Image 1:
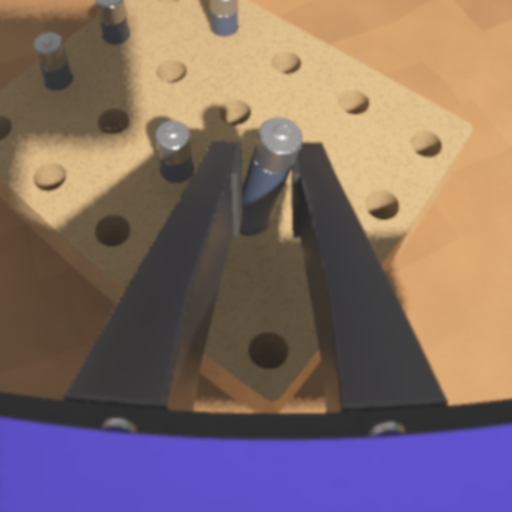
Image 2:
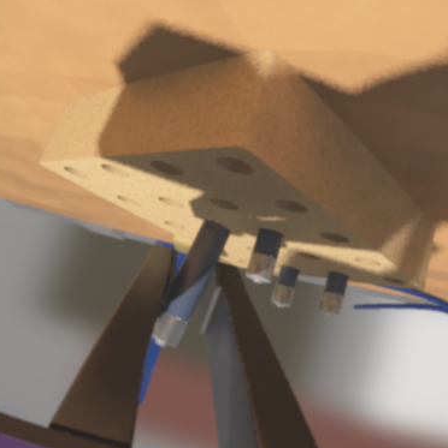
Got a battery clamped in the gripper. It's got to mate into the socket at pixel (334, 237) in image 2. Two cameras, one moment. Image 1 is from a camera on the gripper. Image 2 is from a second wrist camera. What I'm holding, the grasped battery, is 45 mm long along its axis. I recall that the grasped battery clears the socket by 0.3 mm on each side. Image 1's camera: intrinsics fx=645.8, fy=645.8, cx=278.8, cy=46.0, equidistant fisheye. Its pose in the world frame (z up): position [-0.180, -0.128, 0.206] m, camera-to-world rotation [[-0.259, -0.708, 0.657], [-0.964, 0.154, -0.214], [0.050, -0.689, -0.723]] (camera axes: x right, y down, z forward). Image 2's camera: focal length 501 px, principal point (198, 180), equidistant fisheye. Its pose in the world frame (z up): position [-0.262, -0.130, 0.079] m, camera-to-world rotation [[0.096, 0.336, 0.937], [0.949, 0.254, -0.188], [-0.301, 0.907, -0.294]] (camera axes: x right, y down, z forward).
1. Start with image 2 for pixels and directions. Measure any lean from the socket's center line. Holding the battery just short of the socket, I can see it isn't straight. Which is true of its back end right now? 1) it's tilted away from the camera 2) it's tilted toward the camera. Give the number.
2

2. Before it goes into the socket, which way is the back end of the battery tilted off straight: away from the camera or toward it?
The back end is tilted 3° toward the camera.

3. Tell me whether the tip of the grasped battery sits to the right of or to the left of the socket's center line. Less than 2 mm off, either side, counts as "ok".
Left

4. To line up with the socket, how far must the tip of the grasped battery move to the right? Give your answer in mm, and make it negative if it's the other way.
41.2

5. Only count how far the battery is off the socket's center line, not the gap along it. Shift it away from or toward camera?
Away

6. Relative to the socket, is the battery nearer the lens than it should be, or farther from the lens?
Nearer

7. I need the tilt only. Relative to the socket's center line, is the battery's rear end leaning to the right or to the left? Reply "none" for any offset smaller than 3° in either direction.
Left

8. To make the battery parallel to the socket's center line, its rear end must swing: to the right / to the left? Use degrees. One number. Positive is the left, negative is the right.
-8
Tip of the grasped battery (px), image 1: (251, 219)
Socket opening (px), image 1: (112, 230)
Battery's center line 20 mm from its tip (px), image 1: (263, 185)
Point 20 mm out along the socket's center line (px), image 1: (101, 197)
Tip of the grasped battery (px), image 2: (217, 225)
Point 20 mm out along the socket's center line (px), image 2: (321, 290)
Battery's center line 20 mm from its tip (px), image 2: (192, 277)
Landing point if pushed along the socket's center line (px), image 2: (225, 200)
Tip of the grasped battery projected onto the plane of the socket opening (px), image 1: (251, 234)

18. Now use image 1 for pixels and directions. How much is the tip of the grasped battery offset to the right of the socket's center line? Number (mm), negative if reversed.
41.4

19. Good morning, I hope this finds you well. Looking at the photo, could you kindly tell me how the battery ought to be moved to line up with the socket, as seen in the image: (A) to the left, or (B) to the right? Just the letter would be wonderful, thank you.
A

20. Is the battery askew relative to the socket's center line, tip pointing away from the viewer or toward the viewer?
Away
